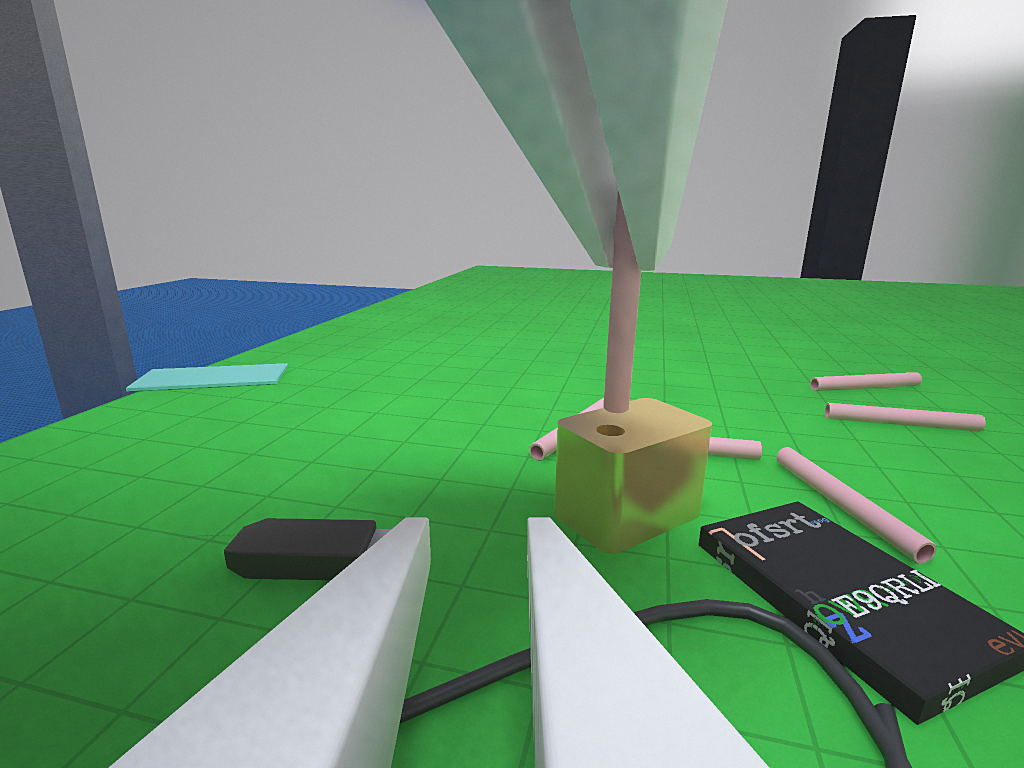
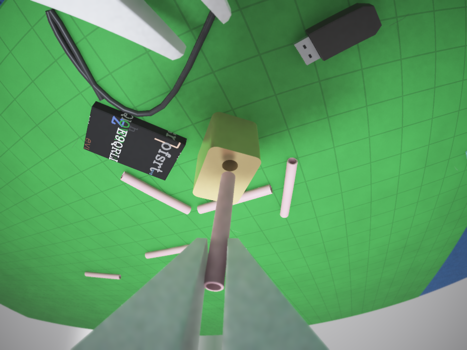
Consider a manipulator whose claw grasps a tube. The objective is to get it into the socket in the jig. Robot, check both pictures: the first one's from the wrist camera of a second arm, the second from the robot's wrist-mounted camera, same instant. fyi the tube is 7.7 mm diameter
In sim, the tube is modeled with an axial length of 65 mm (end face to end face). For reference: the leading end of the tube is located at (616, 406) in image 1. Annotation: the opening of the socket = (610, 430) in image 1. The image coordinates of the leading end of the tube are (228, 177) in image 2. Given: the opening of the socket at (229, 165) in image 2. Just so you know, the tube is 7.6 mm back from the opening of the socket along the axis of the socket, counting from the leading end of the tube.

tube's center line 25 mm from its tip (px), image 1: (622, 330)
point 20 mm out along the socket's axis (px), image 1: (614, 368)
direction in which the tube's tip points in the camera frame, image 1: [0.02, 0.89, 0.46]
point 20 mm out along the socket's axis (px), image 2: (229, 193)
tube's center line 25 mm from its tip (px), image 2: (223, 210)
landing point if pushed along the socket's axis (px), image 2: (228, 167)
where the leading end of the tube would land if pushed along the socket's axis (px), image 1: (614, 429)

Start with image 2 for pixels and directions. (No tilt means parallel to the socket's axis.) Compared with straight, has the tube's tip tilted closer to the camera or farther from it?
Farther from the camera.

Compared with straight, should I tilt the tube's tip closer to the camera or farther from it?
Closer to the camera.

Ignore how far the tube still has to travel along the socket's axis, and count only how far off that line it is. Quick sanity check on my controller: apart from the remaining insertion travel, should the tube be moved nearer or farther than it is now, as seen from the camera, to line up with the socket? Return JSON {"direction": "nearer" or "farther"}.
{"direction": "nearer"}

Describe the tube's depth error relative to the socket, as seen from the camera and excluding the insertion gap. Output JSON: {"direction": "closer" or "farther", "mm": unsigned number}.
{"direction": "farther", "mm": 1}

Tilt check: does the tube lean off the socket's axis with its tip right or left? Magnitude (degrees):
4 degrees right

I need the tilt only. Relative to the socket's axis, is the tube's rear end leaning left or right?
left

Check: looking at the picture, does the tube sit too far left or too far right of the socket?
Too far left
